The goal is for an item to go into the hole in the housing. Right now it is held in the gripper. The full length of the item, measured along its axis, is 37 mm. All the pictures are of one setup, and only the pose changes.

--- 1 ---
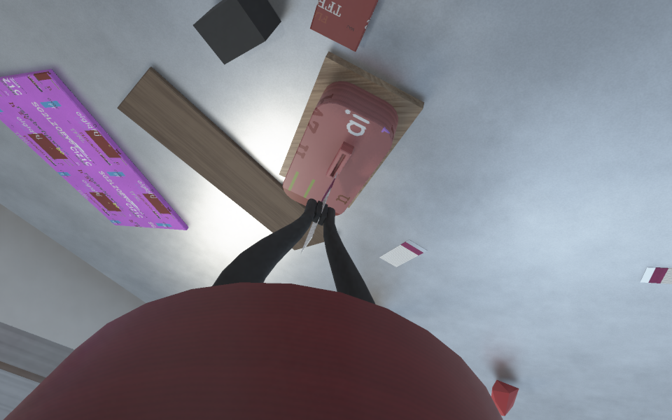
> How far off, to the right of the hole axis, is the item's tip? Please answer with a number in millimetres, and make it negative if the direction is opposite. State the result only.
0.0

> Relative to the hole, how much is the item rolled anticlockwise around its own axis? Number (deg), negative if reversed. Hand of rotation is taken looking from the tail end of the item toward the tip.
0

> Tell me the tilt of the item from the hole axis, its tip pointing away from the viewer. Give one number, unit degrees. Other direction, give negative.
0

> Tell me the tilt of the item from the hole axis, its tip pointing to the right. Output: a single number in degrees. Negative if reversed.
0

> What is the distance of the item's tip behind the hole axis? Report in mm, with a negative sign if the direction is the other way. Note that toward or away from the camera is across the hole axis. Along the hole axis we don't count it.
0.0
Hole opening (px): [337, 166]
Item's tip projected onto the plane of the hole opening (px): [337, 166]

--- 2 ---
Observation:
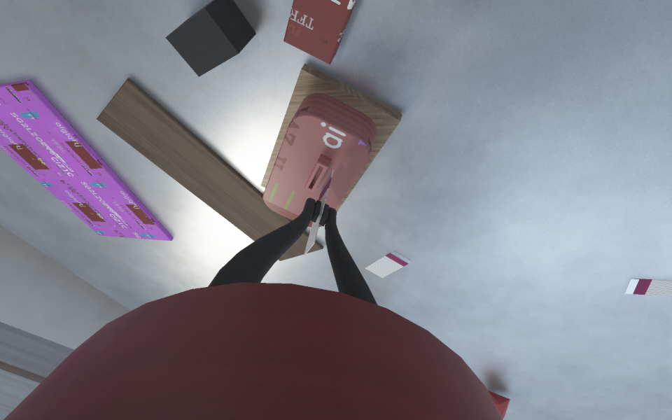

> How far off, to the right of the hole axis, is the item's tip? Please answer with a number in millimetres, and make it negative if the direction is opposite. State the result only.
5.5

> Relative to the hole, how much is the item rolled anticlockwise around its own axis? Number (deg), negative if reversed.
0

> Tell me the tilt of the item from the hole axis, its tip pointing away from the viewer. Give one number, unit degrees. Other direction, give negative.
-7

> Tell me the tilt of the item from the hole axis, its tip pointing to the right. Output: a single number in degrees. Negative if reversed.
-6

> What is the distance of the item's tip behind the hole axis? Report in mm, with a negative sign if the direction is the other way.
-6.1
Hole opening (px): [315, 178]
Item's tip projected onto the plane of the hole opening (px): [329, 175]

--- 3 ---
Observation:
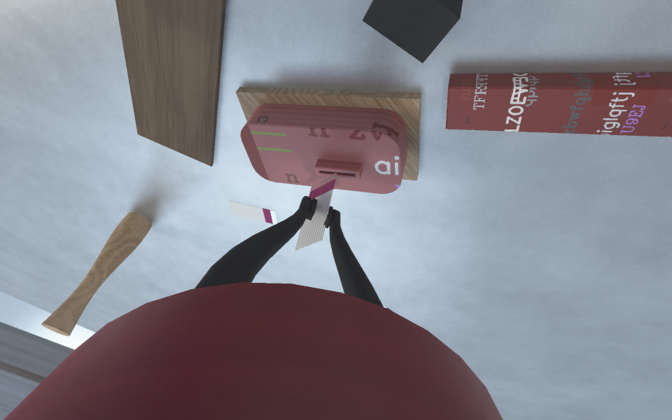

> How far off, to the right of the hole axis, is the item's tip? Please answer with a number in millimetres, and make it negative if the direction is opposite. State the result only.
-4.8

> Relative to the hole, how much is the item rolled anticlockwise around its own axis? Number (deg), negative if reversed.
35

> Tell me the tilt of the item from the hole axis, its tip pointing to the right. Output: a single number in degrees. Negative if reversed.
-7

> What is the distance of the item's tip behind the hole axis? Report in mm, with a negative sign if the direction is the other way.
2.1
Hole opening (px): [337, 173]
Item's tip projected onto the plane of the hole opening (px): [326, 172]

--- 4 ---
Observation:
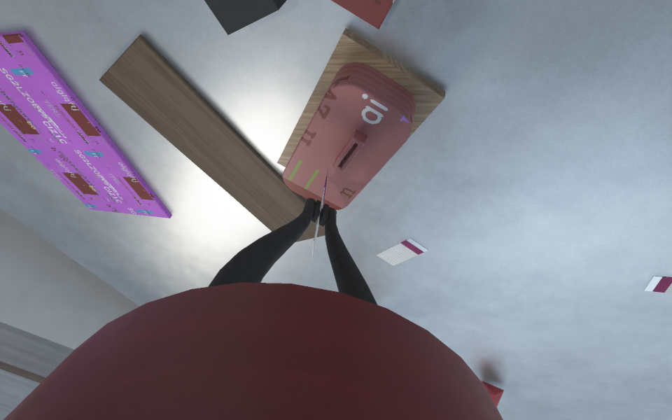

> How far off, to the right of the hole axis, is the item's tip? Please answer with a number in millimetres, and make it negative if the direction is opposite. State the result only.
-4.8

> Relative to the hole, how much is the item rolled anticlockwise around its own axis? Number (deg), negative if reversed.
19

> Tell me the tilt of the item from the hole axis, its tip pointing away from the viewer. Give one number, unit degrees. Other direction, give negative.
-4

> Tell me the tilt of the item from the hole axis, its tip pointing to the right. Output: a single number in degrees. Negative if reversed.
-9

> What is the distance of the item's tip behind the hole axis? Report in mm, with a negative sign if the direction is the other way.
14.2
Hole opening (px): [347, 156]
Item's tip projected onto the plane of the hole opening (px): [330, 171]

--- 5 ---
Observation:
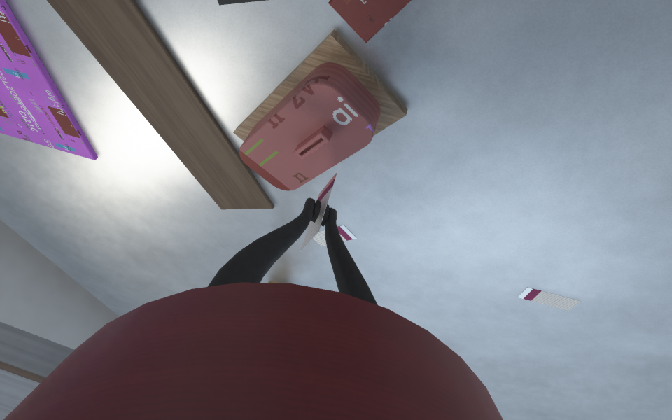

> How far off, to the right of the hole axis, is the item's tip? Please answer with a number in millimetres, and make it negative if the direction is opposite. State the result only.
14.5

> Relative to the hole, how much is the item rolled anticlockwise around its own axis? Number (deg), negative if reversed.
14

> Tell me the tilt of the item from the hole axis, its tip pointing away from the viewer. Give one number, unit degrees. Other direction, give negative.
8

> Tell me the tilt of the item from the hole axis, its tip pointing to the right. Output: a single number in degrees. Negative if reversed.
-2

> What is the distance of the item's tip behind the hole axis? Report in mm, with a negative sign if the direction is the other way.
5.3
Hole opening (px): [310, 147]
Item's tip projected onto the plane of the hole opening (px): [334, 166]

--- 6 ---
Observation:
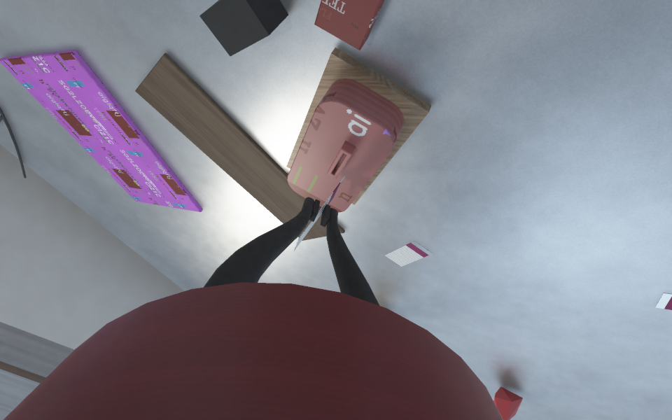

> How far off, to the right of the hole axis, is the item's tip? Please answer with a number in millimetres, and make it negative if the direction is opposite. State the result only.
5.4

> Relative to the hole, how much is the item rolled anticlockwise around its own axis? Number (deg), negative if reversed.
4

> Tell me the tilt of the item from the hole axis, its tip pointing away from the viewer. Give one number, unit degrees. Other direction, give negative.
-7

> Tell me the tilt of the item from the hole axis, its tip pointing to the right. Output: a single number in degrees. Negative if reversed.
8
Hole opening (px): [338, 164]
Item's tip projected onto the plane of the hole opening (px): [348, 168]

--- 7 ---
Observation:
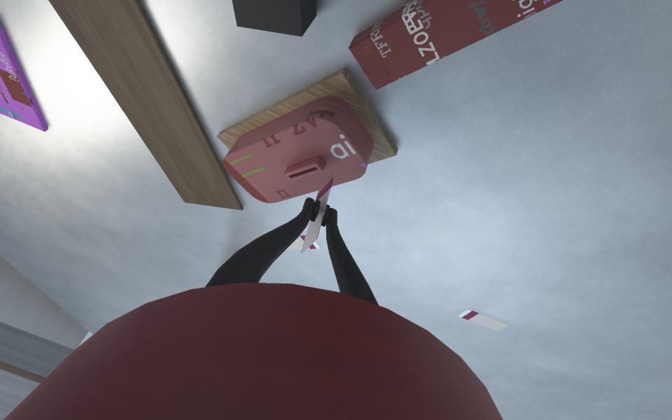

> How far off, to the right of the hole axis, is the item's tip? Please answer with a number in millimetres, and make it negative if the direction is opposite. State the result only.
12.1

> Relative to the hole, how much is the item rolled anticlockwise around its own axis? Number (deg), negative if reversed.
26

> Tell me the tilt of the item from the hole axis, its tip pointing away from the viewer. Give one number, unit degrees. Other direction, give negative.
-1

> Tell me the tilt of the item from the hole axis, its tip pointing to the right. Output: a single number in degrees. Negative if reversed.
-5

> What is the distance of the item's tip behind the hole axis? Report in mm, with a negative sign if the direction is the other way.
-6.8
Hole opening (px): [302, 173]
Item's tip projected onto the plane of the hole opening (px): [329, 174]

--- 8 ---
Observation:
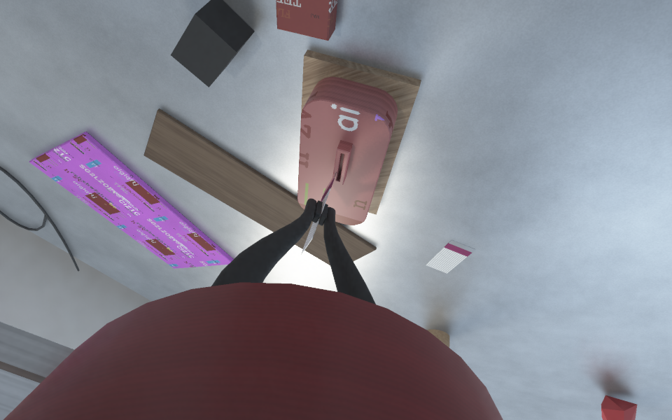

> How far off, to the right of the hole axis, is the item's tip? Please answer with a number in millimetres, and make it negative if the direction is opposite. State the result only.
-1.8

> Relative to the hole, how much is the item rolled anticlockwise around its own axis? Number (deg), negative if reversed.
-15

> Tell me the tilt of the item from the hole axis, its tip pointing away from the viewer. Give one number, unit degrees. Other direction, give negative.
-1

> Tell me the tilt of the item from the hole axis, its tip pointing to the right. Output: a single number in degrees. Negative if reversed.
-1

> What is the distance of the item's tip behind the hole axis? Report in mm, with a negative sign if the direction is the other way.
9.8
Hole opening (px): [340, 168]
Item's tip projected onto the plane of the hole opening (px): [331, 179]
